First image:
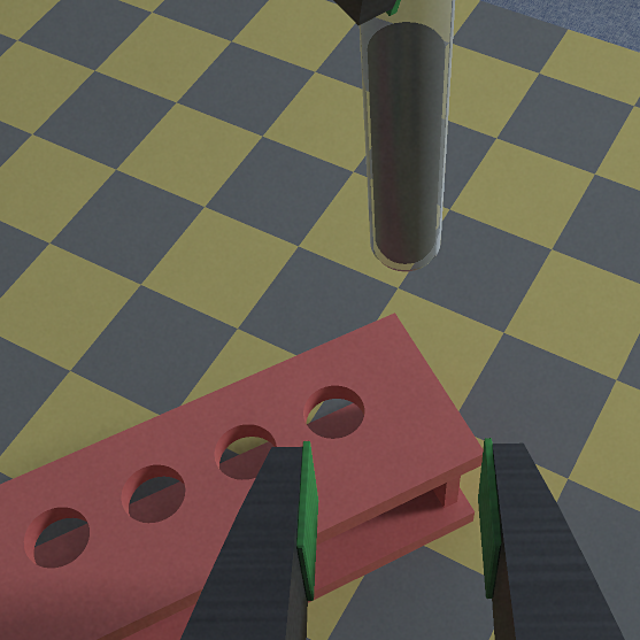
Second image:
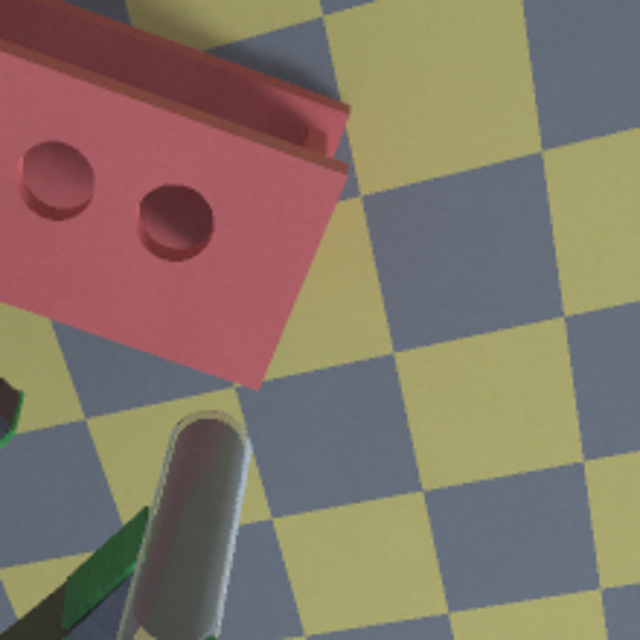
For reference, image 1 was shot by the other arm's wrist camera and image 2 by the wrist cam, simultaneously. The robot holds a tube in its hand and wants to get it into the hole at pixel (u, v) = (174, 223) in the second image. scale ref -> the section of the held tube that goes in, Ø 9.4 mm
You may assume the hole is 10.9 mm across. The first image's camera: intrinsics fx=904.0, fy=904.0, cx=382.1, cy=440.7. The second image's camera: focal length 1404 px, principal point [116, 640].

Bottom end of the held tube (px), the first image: [405, 245]
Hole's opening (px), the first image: [334, 411]
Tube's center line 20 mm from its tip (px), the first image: [405, 135]
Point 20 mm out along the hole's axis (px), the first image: [325, 348]
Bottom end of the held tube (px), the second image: [211, 442]
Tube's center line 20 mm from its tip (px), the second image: [189, 541]
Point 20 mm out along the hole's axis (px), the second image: [157, 283]
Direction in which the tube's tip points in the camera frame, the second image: [0.17, -0.62, 0.76]
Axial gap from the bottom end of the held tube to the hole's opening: 44.0 mm
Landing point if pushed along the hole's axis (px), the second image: [238, 286]
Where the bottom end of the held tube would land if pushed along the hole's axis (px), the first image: [404, 409]
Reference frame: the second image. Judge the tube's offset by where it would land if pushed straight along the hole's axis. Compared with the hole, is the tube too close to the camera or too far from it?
Too far
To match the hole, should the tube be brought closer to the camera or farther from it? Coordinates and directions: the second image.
Closer
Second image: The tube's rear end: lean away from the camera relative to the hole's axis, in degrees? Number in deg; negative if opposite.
2
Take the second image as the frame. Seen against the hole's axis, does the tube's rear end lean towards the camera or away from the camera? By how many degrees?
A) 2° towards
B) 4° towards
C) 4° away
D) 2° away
D
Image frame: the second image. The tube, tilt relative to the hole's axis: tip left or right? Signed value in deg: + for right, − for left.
1
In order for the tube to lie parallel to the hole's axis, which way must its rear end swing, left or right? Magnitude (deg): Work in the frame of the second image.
1° right
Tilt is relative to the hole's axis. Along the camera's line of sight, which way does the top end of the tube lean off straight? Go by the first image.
Toward the camera
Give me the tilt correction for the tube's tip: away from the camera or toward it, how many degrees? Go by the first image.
Toward the camera, 2°
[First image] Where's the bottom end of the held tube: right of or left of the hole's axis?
Right
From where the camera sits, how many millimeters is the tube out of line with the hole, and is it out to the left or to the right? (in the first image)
12.5 mm, to the right
